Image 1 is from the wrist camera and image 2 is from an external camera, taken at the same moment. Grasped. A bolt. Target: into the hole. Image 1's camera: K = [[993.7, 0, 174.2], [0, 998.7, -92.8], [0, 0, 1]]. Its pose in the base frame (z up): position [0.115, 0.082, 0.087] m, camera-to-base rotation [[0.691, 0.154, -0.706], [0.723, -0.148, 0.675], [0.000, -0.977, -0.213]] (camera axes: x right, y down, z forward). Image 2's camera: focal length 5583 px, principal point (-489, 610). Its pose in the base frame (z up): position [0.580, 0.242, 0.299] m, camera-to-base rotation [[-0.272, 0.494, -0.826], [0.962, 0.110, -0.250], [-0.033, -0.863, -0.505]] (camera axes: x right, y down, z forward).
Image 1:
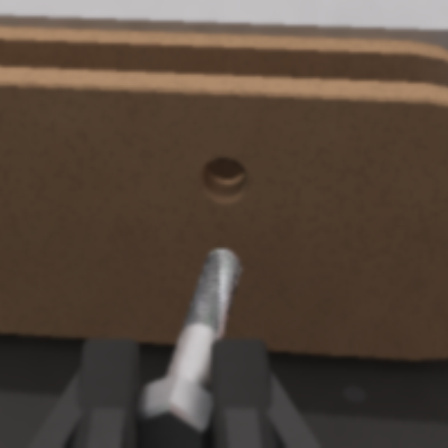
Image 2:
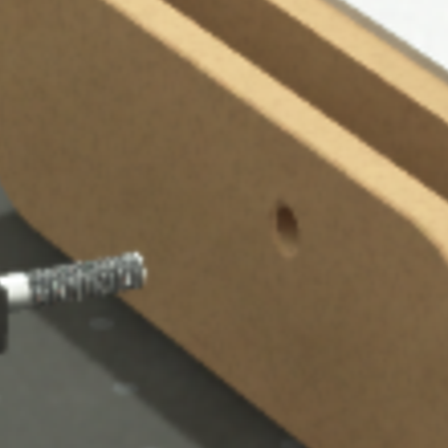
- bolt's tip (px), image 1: (223, 265)
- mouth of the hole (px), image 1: (224, 180)
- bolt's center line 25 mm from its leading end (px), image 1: (173, 429)
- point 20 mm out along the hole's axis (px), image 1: (213, 270)
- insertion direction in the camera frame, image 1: [0.10, -0.21, 0.97]
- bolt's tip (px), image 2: (138, 270)
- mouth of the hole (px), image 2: (284, 229)
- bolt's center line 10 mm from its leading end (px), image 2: (51, 286)
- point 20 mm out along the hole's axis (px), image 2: (123, 268)
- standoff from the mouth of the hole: 18.8 mm
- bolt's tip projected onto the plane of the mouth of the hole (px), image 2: (288, 233)
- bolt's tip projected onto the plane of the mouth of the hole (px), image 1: (231, 181)
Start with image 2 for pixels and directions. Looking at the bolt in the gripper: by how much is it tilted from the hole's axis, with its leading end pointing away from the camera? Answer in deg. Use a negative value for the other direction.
-5.7
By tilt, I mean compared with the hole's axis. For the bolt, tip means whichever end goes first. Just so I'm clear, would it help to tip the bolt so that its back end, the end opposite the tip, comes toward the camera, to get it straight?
Yes
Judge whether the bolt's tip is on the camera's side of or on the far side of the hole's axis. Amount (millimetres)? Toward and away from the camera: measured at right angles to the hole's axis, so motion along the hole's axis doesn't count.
camera's side, 0.8 mm
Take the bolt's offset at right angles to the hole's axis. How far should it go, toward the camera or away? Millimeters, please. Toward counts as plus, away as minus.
-0.8 mm
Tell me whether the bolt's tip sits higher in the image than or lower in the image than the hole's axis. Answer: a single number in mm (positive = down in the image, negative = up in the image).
0.5
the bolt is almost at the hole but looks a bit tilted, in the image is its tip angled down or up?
its tip is angled down.
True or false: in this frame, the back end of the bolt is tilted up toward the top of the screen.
True
